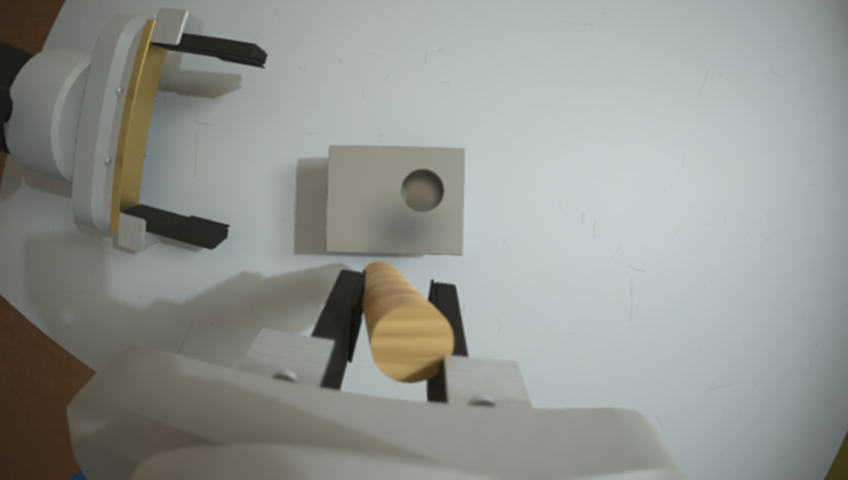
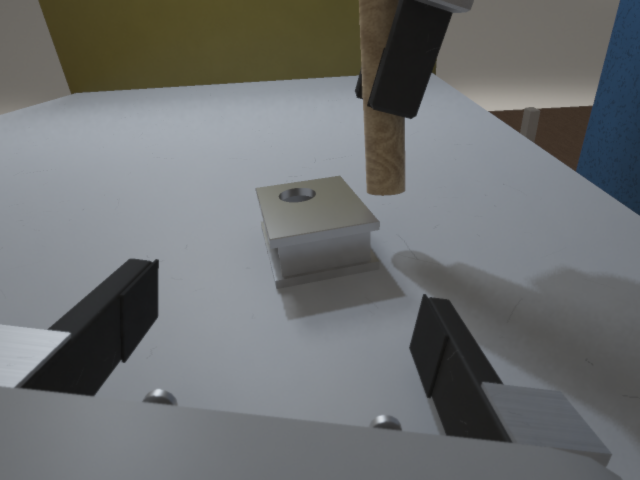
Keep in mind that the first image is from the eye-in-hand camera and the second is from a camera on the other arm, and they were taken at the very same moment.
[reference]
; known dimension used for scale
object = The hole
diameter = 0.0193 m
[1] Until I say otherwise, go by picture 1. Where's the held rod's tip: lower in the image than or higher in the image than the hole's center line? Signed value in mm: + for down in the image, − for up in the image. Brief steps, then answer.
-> Tip at [379, 282], hole at [422, 190]
Gap along the axis ≈ 2.5 mm
Pushed straight in, it lands at [380, 281]
Its miss has a component of 92.3 px down in the image
Scale that way ≈ 2.27 px/mm
Offset = 92.3 / 2.27 = 40.7 mm
Answer: 40.7
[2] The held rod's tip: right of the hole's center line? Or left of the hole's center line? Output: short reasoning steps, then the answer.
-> Tip at [379, 282], hole at [422, 190]
Gap along the axis ≈ 2.5 mm
Pushed straight in, it lands at [380, 281]
Its miss has a component of 43.0 px left
Scale that way ≈ 2.27 px/mm
Offset = 43.0 / 2.27 = 18.9 mm
Answer: left
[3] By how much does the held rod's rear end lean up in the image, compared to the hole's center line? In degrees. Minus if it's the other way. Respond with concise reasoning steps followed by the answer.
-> Tip at [379, 282]
50 mm back along its center line: [393, 309]
If it were straight, that would be at [368, 306]
The difference has a component of 3.8 px down in the image
At about 3.16 px/mm, that's 3.8 / 3.16 = 1.2 mm
Its rear end leans asin(1.2 / 50) = 1° that way, so its tip points up in the image
Answer: -1
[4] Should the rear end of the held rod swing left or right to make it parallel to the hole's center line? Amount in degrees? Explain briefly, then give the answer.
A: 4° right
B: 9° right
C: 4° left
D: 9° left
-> Tip at [379, 282]
50 mm back along its center line: [393, 309]
If it were straight, that would be at [368, 306]
The difference has a component of 24.6 px right
At about 3.23 px/mm, that's 24.6 / 3.23 = 7.6 mm
Its rear end leans asin(7.6 / 50) = 9° that way, so its tip points left
Answer: D
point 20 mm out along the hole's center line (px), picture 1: [425, 185]
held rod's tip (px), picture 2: [385, 190]
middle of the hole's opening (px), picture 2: [297, 194]
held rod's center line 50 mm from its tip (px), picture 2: [383, 81]
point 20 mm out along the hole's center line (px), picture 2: [293, 157]
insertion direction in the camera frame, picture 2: [0.07, 0.87, 0.49]
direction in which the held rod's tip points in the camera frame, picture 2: [0.08, 0.93, 0.35]
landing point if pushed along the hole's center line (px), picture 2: [385, 195]
